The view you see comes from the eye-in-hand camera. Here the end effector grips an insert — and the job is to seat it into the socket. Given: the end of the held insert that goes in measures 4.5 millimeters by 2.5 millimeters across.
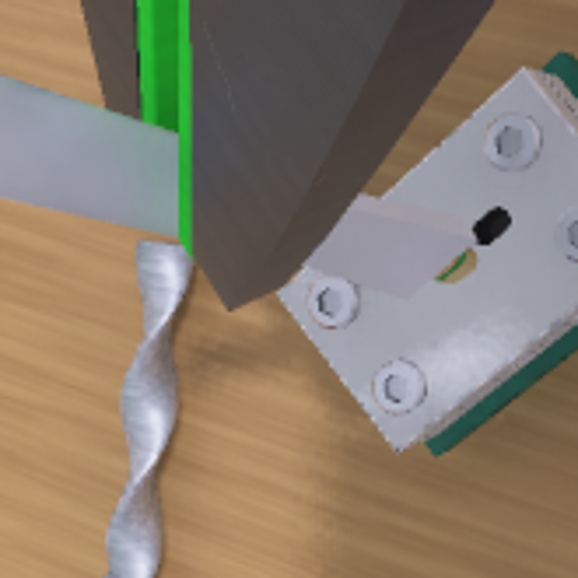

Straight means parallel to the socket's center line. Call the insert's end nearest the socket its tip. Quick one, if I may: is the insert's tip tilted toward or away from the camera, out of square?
Toward

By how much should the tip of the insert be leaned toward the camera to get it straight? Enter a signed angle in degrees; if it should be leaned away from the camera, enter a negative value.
-7°

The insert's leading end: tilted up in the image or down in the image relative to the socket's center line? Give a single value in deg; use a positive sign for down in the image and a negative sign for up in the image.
10

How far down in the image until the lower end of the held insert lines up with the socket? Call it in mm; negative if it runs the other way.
-4

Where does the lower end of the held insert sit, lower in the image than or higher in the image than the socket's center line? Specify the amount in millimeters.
lower, 4 mm

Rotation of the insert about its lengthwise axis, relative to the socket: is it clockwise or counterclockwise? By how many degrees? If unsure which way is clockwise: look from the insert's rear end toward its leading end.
0°

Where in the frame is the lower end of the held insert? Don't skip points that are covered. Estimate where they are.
[467, 268]

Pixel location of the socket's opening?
[490, 226]

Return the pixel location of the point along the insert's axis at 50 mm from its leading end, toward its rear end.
[187, 190]

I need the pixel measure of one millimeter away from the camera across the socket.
9.1

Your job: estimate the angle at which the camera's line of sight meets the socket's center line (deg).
16°

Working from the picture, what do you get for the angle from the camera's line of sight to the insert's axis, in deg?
25°

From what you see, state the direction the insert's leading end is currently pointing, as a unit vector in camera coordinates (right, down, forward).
[0.56, -0.01, 0.83]

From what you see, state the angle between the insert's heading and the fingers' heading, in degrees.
41°

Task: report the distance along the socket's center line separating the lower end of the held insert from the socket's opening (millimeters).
10 mm

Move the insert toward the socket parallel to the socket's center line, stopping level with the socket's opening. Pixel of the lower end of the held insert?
[495, 264]
